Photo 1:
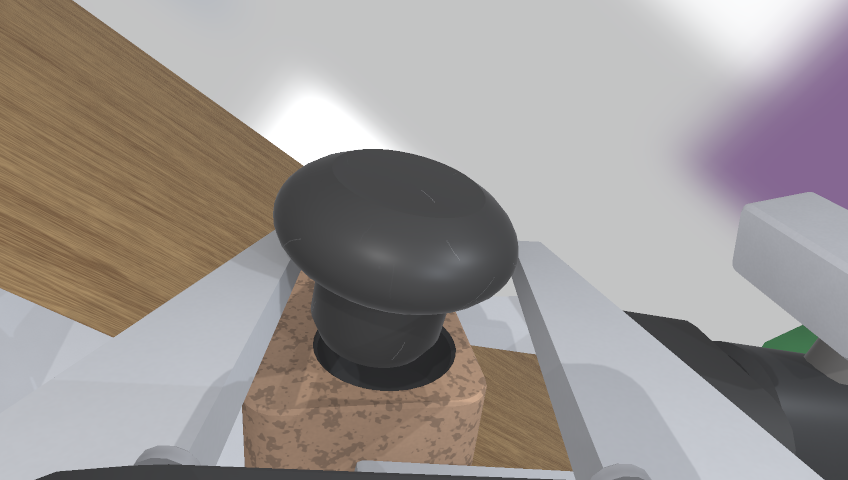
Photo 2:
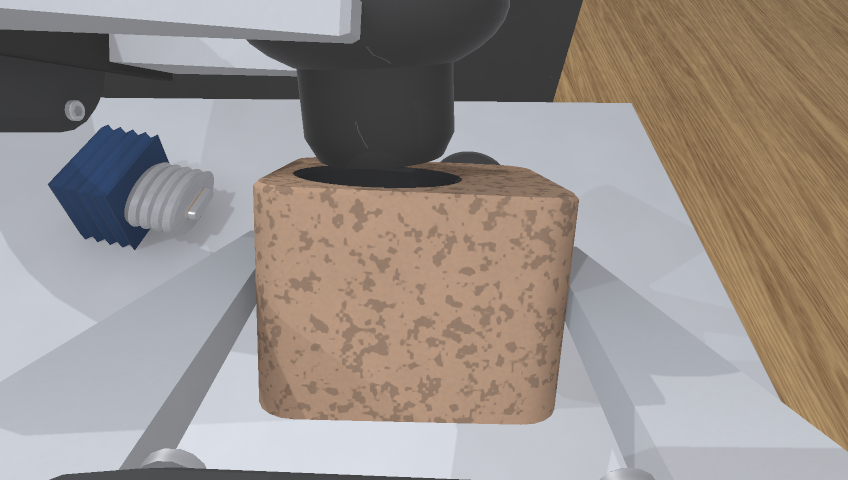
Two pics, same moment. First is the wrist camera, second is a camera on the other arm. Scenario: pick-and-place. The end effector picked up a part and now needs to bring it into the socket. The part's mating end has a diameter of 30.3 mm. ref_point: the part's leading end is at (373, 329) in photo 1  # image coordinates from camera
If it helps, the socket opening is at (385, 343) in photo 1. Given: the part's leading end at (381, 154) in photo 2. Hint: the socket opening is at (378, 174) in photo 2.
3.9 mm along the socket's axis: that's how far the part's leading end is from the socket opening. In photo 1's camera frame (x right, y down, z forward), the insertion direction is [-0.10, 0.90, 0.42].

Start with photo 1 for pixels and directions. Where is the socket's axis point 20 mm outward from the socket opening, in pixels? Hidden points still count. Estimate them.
(392, 268)
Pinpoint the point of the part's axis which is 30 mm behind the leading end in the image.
(401, 216)
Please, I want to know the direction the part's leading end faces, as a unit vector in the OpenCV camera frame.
[-0.24, 0.85, 0.46]
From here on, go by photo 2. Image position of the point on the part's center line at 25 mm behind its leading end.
(373, 23)
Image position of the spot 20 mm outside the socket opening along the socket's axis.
(381, 71)
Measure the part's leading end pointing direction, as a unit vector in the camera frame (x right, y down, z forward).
[0.04, 0.93, 0.36]
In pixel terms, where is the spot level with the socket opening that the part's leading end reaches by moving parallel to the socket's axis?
(380, 173)
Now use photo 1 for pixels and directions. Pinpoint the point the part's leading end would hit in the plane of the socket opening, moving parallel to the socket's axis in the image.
(372, 342)
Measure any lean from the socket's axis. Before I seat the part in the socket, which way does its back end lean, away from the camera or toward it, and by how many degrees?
Toward the camera, by 4 degrees.
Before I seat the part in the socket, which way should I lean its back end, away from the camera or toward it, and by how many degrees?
Away from the camera, by 4 degrees.
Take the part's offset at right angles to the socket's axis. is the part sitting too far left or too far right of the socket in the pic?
too far left
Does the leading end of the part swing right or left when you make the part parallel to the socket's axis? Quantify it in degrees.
Right, 8°
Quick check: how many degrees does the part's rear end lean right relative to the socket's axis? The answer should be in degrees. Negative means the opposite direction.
+8
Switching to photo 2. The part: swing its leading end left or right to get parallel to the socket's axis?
Left
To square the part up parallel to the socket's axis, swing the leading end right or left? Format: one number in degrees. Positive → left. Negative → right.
+5
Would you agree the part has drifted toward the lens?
No
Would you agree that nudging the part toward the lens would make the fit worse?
No
